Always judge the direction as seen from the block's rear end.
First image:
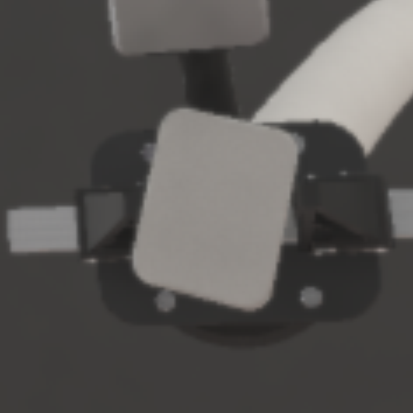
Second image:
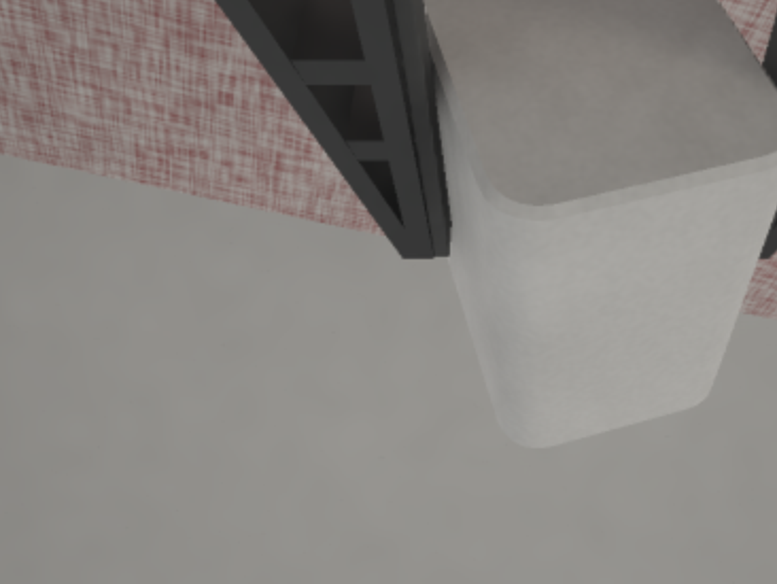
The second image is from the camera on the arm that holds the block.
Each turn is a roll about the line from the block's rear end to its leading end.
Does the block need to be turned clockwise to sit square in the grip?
yes
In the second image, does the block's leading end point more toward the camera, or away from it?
away
